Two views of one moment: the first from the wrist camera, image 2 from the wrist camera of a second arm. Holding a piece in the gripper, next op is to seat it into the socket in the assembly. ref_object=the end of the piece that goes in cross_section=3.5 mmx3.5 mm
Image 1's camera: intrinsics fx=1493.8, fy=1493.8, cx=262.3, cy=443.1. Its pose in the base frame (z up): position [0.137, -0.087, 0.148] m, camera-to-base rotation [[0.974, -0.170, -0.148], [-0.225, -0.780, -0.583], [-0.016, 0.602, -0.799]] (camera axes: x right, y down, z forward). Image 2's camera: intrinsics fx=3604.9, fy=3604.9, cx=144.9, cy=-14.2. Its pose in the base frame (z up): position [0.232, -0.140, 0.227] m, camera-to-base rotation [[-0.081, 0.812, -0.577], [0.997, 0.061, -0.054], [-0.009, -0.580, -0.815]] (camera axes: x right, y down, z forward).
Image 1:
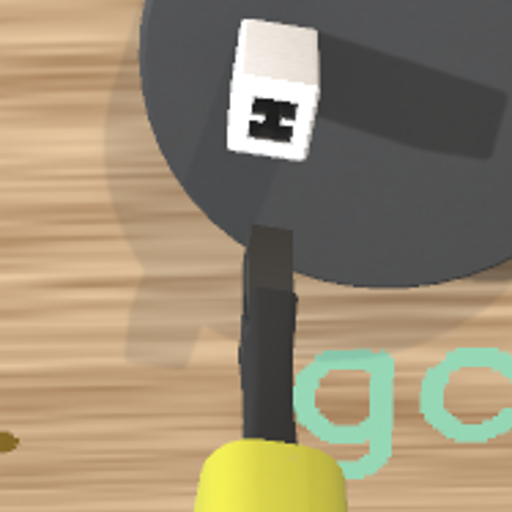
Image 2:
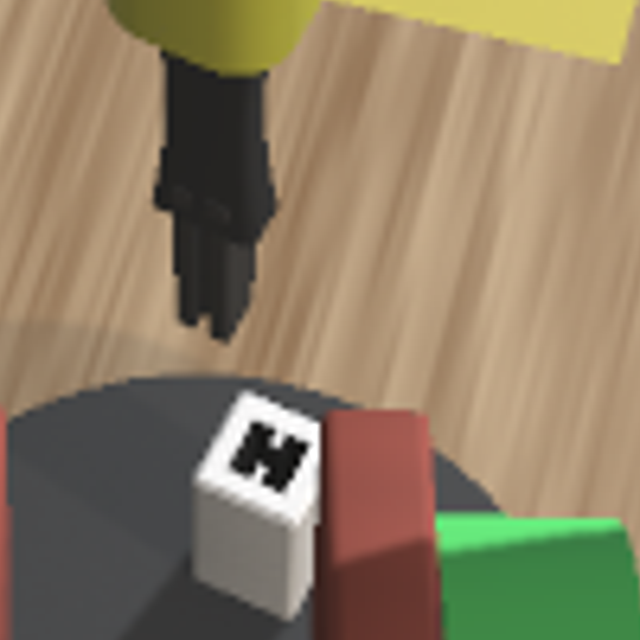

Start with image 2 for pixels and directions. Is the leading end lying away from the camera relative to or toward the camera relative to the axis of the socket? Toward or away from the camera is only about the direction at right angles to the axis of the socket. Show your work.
Image 2: leading end at (214, 312), socket at (268, 456)
Image 1: leading end at (267, 244), socket at (272, 120)
Let g be the gap along the axis, d the offset away from image 2's camera, and s the offset to the right in image 2
s ≈ -3.6 mm
In image 2 it looks 8.4 mm out along the axis: 0.47 g + 0.88 d + 0.01 s = 8.4
In image 1 it looks -0.2 mm across the axis (right is positive): -0.96 d - 0.28 s = -0.2
Solving: g = 15.6 mm, d = 1.3 mm
Answer: away
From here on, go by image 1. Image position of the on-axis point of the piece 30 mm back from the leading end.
(267, 467)
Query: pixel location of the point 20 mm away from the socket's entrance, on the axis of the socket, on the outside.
(269, 229)
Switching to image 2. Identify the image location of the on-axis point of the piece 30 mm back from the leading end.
(215, 33)
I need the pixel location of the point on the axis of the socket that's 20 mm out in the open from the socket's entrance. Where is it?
(275, 295)
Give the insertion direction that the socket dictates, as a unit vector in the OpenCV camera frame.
[0.01, 0.58, 0.81]
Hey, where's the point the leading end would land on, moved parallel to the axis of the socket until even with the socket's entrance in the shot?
(212, 437)
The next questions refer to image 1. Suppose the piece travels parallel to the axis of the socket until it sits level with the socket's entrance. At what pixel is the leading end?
(269, 159)
